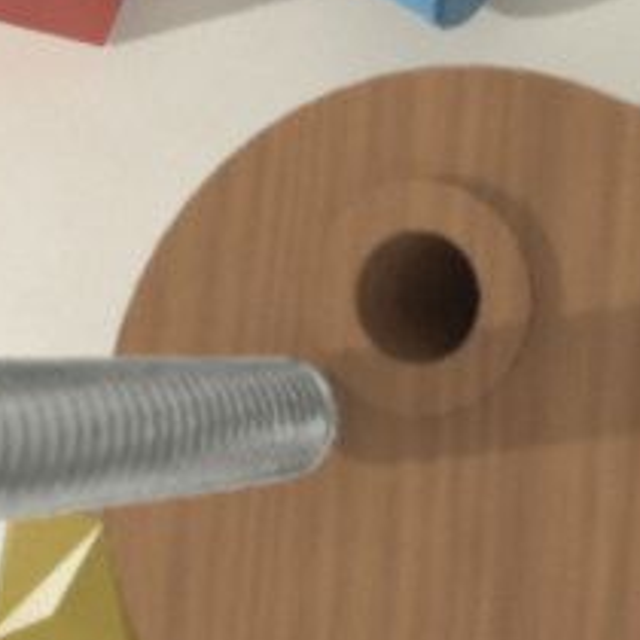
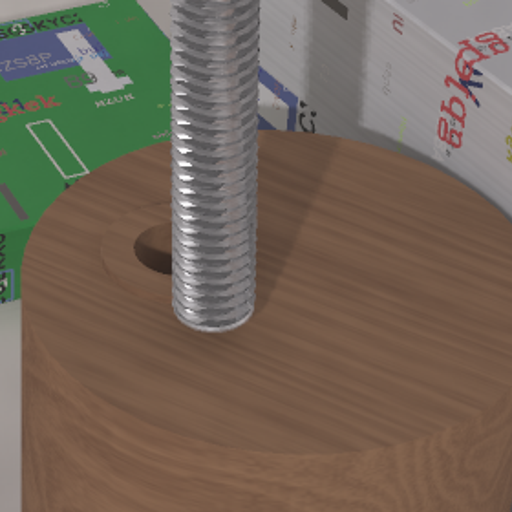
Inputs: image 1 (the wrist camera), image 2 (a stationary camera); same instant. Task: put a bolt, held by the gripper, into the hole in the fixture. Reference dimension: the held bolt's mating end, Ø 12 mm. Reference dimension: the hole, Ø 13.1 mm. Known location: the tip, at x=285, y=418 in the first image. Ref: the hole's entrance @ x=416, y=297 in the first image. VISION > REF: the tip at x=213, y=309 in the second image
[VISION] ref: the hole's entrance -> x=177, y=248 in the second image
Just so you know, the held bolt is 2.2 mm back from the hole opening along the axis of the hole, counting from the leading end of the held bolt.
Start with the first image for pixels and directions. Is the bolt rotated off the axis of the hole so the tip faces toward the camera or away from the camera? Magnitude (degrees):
1° toward

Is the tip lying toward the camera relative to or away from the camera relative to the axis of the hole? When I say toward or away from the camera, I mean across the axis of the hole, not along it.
away

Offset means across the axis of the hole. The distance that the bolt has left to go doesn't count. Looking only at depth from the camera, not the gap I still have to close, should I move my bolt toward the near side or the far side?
Toward the near side.
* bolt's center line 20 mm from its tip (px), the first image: x=181, y=425
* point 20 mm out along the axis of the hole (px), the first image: x=334, y=299
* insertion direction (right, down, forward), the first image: [0.37, 0.07, 0.93]
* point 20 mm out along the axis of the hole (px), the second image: x=183, y=137
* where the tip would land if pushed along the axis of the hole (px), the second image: x=212, y=320
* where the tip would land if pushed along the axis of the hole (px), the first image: x=294, y=416
